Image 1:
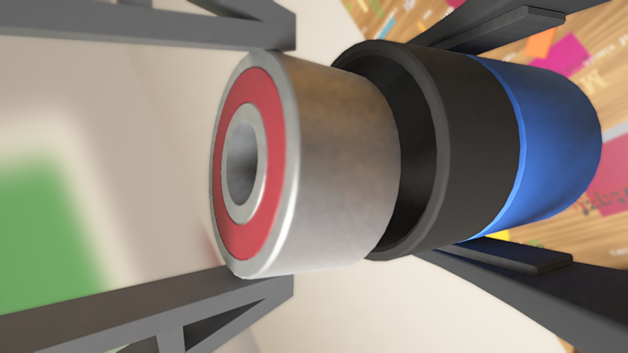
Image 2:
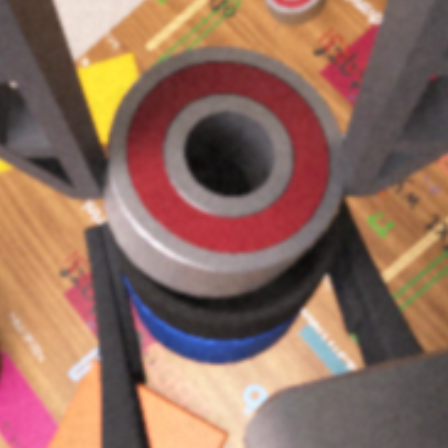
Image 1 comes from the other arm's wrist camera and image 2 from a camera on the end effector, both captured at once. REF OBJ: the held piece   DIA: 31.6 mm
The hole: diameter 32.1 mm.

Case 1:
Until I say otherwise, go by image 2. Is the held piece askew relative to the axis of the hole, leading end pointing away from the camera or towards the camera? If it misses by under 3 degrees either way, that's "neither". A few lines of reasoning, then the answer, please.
Leading end at (211, 191)
10 mm back along its center line: (222, 167)
If it were straight, that would be at (213, 166)
The difference has a component of 0.2 px towards the camera
At about 6.86 px/mm, that's 0.2 / 6.86 = 0.0 mm
Its rear end leans asin(0.0 / 10) = 0° that way
Final answer: neither
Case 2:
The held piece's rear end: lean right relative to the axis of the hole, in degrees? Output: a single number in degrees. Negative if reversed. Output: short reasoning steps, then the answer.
Leading end at (211, 191)
10 mm back along its center line: (222, 167)
If it were straight, that would be at (213, 166)
The difference has a component of 9.9 px right
At about 7.41 px/mm, that's 9.9 / 7.41 = 1.3 mm
Its rear end leans asin(1.3 / 10) = 7° that way, so its leading end points left
Final answer: 7
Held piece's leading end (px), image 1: (328, 170)
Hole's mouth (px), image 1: (356, 153)
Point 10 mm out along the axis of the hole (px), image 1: (305, 155)
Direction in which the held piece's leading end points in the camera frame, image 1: [0.84, 0.05, 0.55]
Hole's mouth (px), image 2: (227, 206)
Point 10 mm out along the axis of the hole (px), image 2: (230, 183)
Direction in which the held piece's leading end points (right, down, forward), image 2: [-0.14, 0.28, 0.95]
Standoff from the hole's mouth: 5.2 mm
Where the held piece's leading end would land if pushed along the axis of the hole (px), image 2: (210, 203)
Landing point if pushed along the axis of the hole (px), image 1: (353, 168)
